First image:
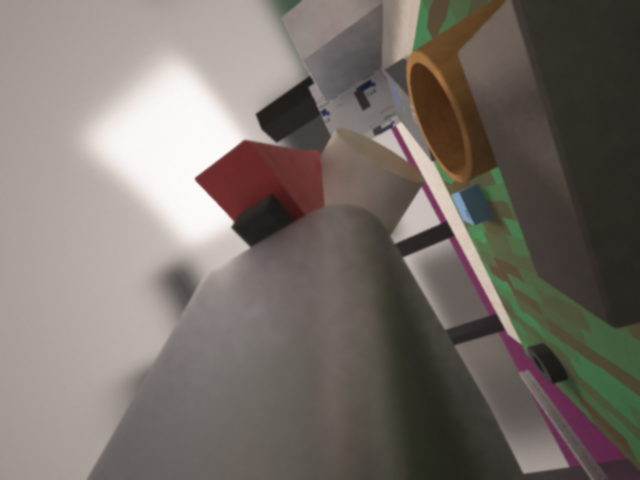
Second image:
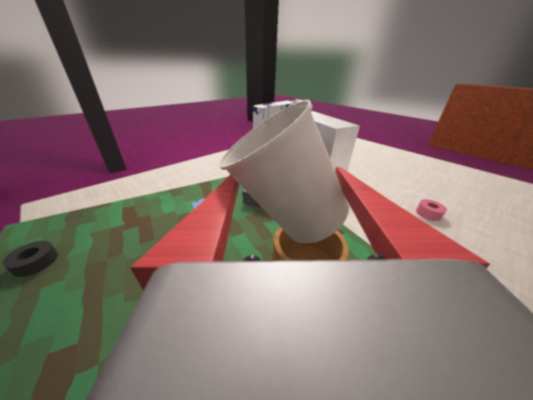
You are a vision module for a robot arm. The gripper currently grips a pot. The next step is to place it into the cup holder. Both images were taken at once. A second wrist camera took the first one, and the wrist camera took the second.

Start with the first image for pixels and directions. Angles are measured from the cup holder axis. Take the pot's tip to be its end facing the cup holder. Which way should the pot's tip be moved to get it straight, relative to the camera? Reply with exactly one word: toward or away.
away
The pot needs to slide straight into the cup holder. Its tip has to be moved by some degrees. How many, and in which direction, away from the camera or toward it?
15.4 degrees, away from the camera.
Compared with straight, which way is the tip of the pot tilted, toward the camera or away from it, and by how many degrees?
Toward the camera, 15.4°
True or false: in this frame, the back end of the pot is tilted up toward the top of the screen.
False
